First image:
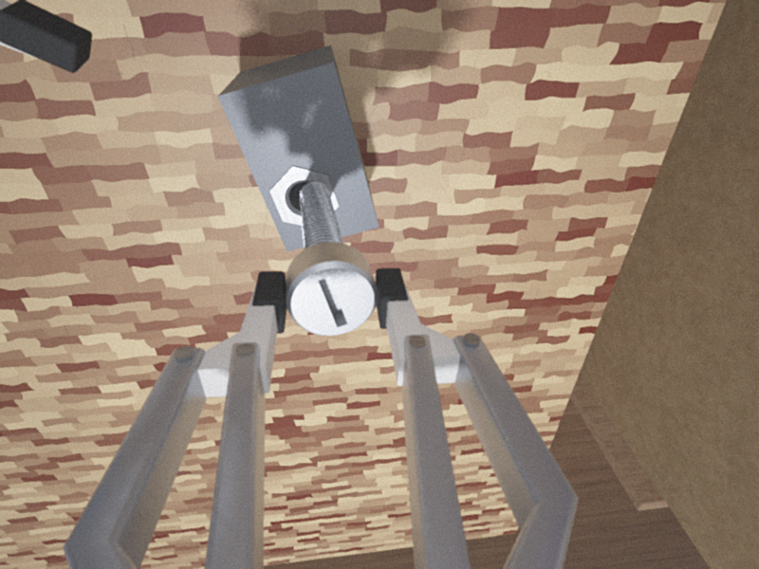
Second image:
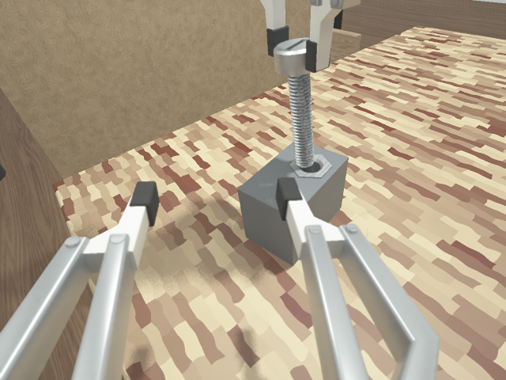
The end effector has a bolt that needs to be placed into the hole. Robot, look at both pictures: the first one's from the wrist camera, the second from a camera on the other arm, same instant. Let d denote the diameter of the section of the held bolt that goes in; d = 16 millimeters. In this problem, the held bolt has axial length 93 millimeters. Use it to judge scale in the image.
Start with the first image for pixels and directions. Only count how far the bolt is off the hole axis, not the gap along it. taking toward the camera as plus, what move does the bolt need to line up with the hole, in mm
-2.5 mm

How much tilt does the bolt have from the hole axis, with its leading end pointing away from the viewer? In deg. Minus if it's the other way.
+2

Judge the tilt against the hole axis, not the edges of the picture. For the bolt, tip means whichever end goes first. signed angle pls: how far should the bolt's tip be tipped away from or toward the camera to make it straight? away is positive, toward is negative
-2°

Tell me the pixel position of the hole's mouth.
x=305, y=198

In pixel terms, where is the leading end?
x=315, y=195

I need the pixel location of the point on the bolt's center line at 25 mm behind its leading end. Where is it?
x=318, y=216

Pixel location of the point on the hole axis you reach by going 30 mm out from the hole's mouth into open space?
x=302, y=226

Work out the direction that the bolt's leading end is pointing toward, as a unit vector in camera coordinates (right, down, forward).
[-0.19, -0.55, 0.81]

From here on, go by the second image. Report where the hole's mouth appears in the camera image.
x=310, y=165

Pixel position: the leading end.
x=304, y=162

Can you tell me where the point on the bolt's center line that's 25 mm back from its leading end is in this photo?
x=302, y=136

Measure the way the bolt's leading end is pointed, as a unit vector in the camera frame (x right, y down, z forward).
[0.17, 0.76, 0.63]

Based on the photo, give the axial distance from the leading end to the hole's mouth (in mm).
0.8

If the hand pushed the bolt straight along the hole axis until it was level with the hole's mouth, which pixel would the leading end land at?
x=304, y=163

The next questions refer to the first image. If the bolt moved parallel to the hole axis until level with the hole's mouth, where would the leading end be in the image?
x=315, y=195

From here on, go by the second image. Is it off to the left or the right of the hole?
left
